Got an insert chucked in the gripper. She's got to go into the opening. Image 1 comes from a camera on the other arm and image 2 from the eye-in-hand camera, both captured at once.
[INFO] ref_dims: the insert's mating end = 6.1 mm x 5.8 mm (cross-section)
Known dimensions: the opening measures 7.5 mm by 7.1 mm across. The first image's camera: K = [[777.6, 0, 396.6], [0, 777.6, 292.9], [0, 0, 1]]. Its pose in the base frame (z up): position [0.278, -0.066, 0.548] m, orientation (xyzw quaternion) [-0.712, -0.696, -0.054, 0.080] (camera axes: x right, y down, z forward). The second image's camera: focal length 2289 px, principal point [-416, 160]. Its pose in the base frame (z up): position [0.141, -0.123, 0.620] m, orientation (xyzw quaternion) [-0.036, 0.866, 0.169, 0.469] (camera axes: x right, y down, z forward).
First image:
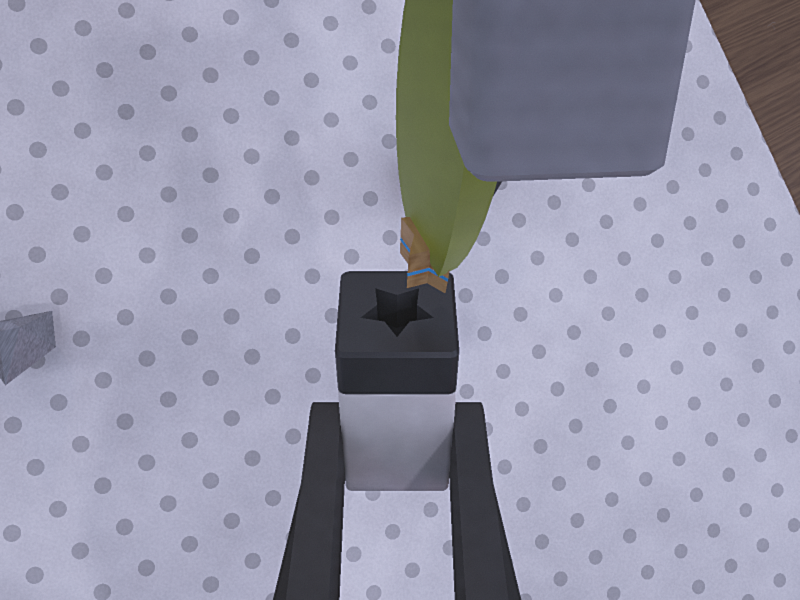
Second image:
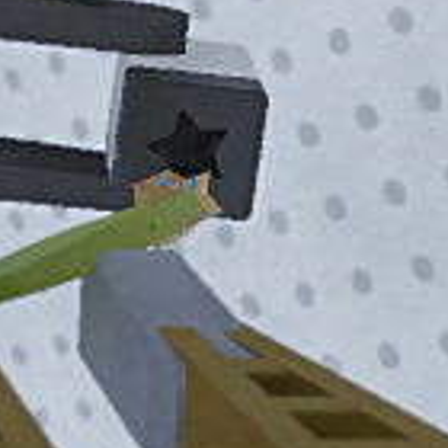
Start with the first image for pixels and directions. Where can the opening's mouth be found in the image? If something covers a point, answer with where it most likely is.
[397, 309]
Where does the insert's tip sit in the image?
[429, 267]
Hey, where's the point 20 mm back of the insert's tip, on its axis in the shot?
[442, 160]
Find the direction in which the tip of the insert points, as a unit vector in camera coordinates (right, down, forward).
[-0.01, 0.37, 0.93]
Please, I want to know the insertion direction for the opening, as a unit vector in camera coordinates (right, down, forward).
[0.00, 0.73, 0.69]
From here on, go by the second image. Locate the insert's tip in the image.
[190, 198]
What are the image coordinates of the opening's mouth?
[189, 150]
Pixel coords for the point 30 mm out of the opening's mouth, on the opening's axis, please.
[211, 236]
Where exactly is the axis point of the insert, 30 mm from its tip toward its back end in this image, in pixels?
[42, 267]
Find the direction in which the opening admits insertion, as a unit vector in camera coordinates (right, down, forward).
[0.20, -0.23, 0.95]
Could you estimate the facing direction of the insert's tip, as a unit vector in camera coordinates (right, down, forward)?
[0.60, -0.17, 0.79]
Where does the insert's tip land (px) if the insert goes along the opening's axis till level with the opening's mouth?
[187, 183]
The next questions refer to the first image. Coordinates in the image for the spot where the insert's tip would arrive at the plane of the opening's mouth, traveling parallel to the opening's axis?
[427, 307]
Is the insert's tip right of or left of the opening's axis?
right
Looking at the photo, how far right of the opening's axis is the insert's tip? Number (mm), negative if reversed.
3
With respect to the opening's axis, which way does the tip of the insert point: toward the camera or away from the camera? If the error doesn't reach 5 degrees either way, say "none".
away
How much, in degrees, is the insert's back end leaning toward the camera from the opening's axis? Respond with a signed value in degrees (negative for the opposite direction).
25
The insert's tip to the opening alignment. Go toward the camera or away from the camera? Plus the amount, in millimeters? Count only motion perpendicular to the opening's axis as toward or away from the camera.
0 mm
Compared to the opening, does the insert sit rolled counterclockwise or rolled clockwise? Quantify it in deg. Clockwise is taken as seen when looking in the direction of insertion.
counterclockwise, 28 degrees
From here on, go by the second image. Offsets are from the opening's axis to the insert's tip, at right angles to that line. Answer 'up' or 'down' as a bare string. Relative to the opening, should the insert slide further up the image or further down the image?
up
